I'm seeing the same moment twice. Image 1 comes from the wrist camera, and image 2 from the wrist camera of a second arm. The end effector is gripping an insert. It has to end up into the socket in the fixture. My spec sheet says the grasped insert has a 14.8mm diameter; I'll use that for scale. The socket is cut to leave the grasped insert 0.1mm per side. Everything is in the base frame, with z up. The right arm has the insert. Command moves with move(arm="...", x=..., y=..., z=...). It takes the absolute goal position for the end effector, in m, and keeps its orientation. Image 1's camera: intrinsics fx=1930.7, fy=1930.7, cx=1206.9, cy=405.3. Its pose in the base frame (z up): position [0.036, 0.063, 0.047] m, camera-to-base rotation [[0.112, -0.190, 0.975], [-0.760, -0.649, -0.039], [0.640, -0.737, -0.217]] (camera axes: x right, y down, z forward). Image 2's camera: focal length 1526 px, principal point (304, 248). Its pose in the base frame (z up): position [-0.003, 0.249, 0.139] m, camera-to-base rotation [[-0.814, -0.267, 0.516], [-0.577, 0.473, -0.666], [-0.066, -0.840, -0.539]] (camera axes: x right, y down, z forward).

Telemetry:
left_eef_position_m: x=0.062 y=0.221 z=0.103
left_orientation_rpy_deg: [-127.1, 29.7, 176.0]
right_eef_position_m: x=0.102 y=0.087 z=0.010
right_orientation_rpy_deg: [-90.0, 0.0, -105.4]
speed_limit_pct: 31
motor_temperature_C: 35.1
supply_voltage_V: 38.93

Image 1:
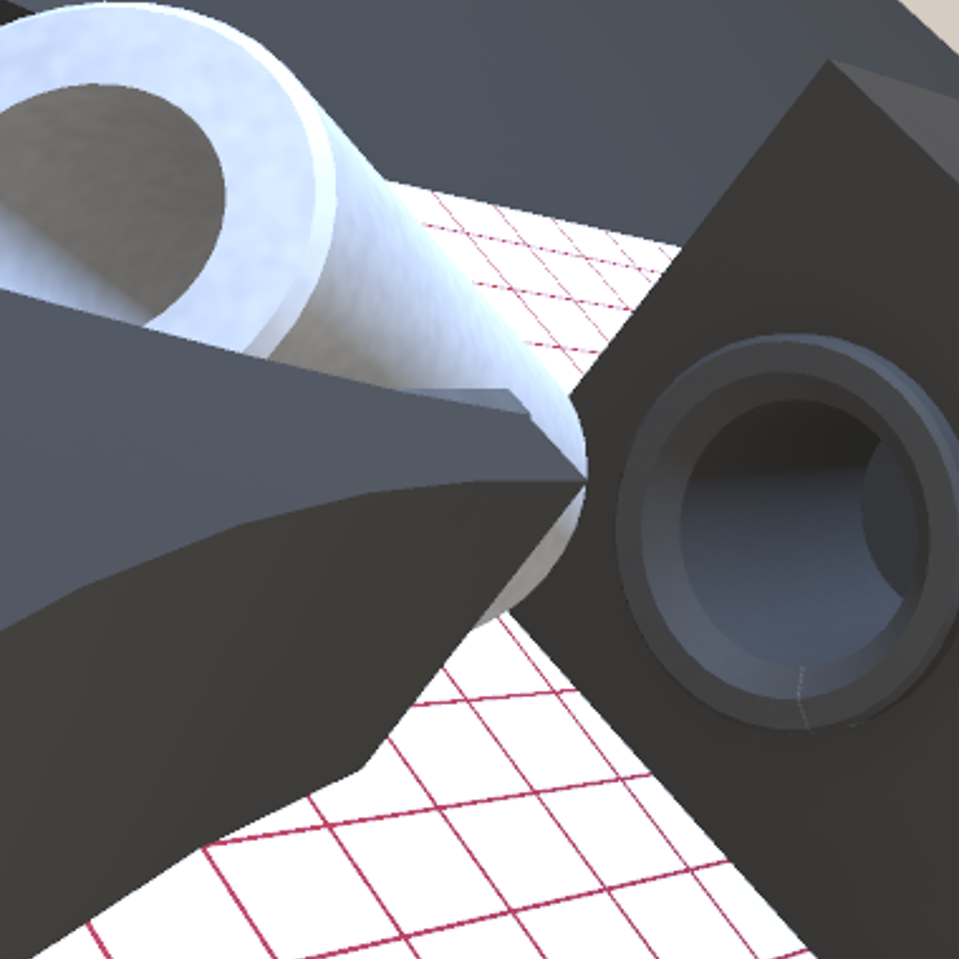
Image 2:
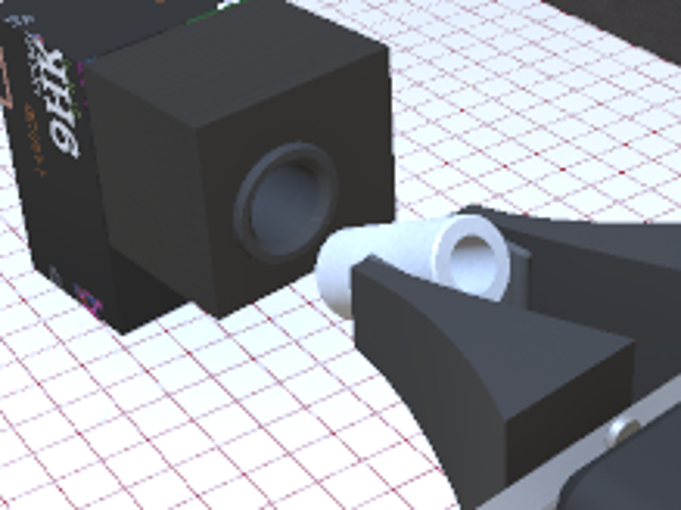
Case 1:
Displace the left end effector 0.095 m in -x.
move(arm="left", x=-0.033, y=0.221, z=0.103)

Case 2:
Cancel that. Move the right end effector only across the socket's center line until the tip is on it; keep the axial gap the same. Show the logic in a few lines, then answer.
Now at x=0.102 y=0.087 z=0.010
Move by x=-0.002 y=-0.006 z=0.000
x: 0.102 - 0.002 = 0.100
y: 0.087 - 0.006 = 0.081
z: 0.010 + 0.000 = 0.010
Final answer: move(arm="right", x=0.100, y=0.081, z=0.010)

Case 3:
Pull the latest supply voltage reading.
38.93 V
